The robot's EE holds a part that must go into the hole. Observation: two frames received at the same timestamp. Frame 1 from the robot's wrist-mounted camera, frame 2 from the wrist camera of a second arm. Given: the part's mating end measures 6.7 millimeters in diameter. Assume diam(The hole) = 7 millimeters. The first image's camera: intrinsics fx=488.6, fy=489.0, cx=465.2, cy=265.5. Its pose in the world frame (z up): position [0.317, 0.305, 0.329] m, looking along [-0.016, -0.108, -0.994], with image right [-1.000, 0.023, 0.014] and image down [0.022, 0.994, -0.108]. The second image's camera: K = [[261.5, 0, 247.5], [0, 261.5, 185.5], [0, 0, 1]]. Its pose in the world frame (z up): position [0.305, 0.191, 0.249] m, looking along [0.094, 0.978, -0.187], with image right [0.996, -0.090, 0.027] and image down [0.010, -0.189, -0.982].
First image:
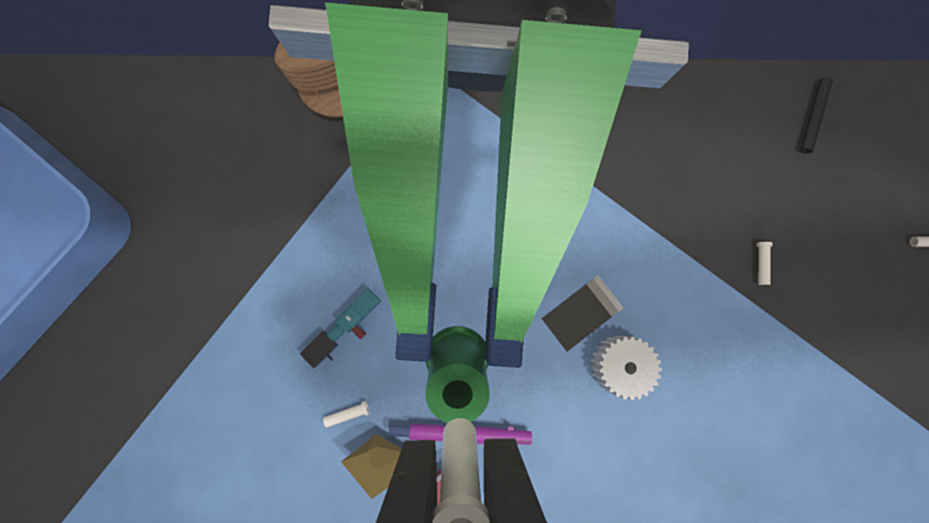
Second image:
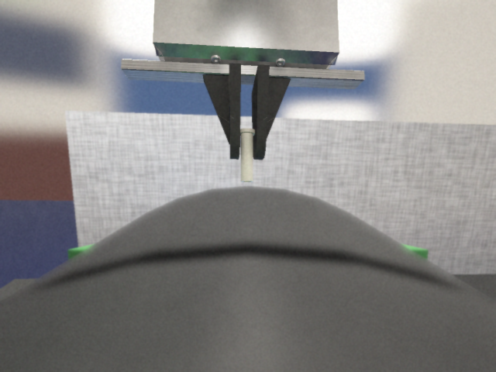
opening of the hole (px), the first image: (457, 394)
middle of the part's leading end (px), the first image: (459, 433)
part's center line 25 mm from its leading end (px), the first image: (460, 517)
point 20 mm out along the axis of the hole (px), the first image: (458, 441)
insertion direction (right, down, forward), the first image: [-0.02, -0.18, 0.98]
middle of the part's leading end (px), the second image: (246, 181)
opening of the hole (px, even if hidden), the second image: (248, 203)
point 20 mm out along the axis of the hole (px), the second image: (248, 165)
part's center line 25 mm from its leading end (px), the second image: (246, 136)
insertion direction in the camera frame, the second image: [0.00, 0.99, -0.10]
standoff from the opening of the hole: 11.9 mm
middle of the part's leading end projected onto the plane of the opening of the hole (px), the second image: (246, 203)
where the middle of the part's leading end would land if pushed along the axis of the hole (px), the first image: (459, 406)
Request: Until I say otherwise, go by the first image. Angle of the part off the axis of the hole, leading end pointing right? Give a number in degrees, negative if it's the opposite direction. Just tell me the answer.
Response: 0
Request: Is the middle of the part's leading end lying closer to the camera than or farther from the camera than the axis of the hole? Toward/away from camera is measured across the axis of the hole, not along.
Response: farther
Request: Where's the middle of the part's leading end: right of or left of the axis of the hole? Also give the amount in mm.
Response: right, 0.3 mm
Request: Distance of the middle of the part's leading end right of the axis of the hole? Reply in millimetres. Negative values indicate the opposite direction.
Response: 0.3
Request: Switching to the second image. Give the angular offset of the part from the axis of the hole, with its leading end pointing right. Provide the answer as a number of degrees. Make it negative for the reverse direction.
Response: 0
